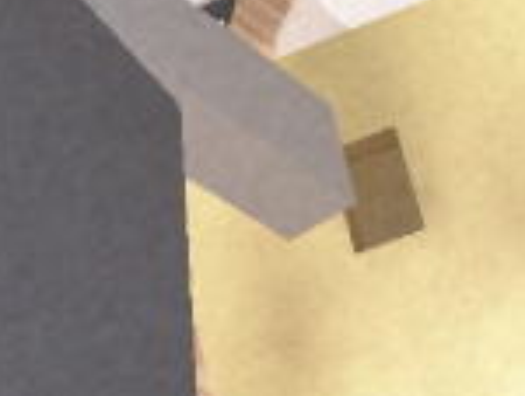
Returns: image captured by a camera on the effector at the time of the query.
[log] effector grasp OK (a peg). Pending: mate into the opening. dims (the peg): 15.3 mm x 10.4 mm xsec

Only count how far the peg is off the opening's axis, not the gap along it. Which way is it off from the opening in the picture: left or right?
Left

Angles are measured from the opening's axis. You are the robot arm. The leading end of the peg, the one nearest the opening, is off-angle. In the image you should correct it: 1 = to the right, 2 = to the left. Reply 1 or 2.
2

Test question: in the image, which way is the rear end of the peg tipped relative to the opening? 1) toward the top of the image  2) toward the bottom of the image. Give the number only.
1

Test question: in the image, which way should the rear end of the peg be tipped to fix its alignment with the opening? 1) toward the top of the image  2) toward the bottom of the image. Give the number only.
2

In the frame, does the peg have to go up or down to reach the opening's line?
It has to go up in the frame.

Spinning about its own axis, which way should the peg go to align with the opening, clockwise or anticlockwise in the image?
It should go clockwise.
